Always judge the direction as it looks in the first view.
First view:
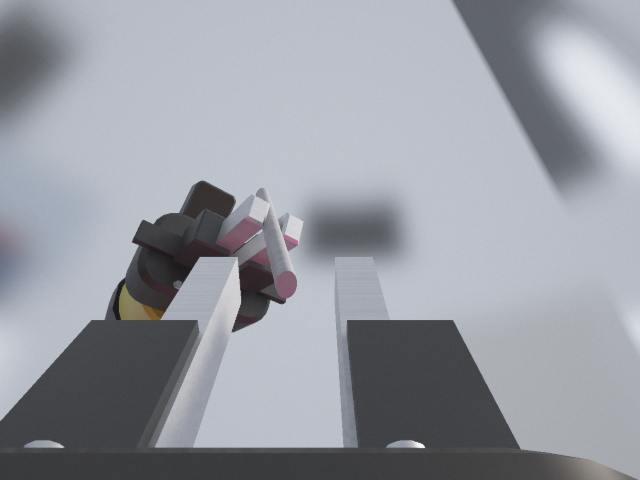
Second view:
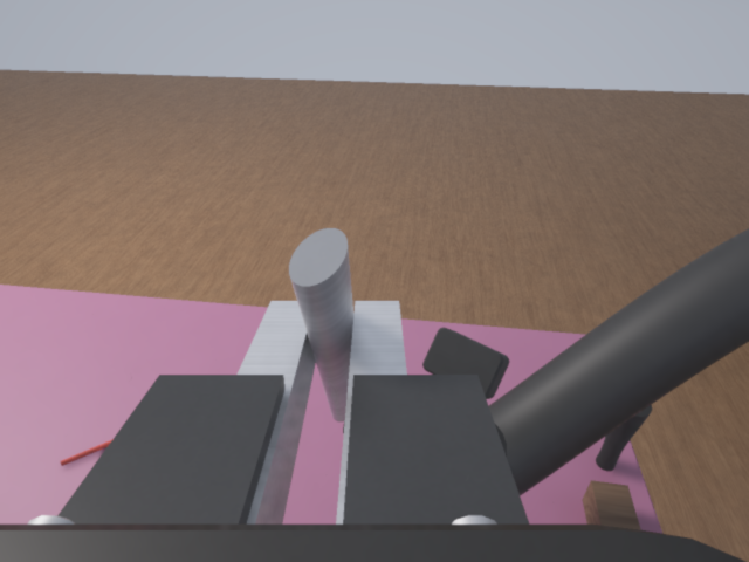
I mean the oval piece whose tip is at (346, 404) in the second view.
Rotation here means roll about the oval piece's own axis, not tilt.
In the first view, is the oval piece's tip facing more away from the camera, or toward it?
toward
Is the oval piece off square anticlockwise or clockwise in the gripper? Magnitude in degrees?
anticlockwise, 31°
